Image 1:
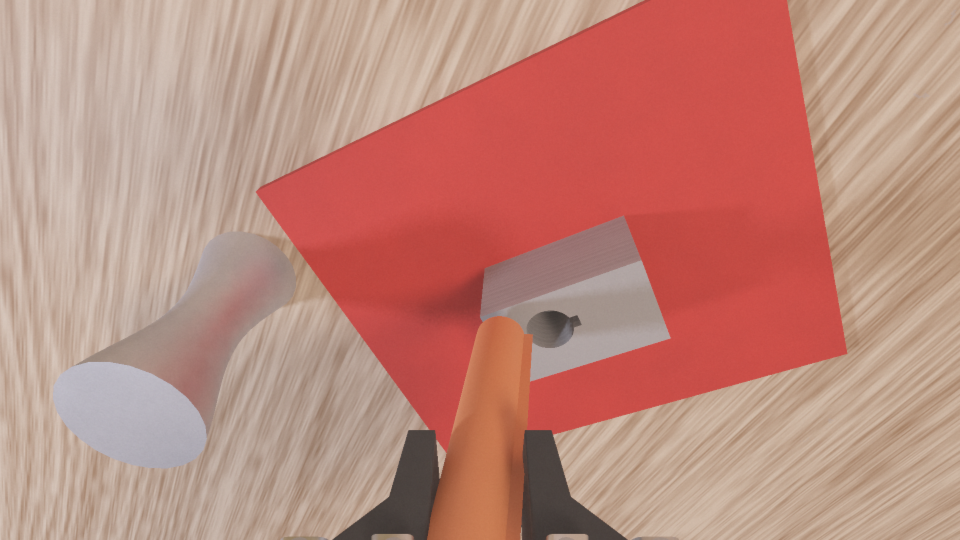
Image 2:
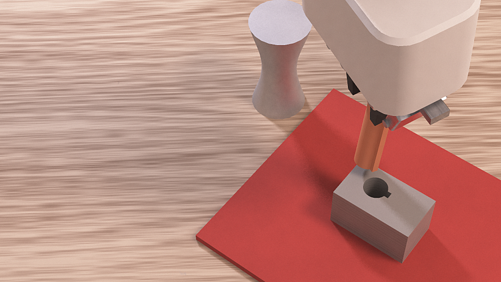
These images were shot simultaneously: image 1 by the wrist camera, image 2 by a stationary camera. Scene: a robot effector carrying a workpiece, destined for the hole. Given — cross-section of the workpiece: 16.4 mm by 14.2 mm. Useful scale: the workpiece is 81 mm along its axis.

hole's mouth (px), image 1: [550, 329]
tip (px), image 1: [500, 335]
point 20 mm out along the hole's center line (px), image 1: [554, 374]
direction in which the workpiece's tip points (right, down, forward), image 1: [0.12, -0.39, 0.91]
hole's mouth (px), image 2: [375, 187]
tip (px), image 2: [365, 161]
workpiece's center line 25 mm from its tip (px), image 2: [373, 130]
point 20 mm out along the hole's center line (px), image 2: [379, 167]
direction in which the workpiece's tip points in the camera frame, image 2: [-0.09, 0.70, 0.71]
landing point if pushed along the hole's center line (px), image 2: [364, 167]
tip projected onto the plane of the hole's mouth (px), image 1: [501, 323]
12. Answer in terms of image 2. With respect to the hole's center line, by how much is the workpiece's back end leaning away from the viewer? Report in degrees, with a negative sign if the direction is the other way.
+8
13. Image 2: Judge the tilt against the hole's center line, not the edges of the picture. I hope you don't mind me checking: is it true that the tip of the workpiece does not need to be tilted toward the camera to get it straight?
Yes
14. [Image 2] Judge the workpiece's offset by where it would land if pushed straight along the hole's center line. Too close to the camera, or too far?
Too far.
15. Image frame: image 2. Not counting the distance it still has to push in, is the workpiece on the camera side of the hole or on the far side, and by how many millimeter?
On the far side, 12.8 mm.
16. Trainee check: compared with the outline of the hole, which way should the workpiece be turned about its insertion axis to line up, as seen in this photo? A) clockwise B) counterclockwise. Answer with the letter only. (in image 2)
B
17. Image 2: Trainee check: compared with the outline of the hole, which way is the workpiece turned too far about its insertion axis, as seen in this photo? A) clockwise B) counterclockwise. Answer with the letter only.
A
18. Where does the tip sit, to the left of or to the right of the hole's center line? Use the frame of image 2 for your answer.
left
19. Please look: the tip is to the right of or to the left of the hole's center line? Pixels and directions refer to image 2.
left
